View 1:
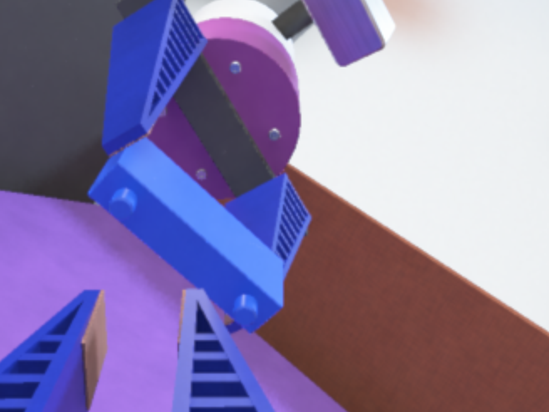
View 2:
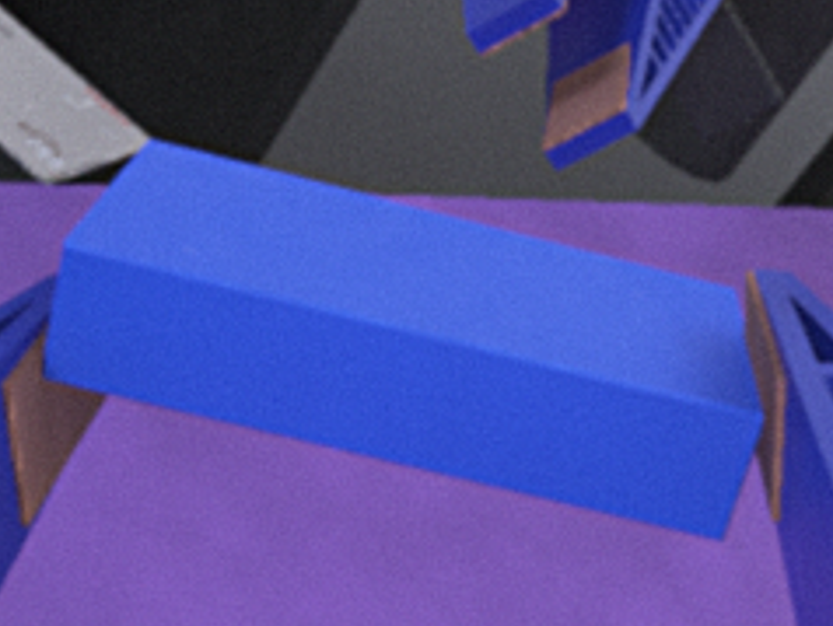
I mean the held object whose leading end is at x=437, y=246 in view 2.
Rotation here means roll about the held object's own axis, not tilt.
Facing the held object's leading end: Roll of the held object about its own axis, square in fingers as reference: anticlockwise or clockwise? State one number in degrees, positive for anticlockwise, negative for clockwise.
16
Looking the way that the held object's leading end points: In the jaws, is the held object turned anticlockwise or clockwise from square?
Clockwise
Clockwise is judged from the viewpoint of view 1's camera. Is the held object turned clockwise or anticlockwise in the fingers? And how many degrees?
Anticlockwise, 16 degrees
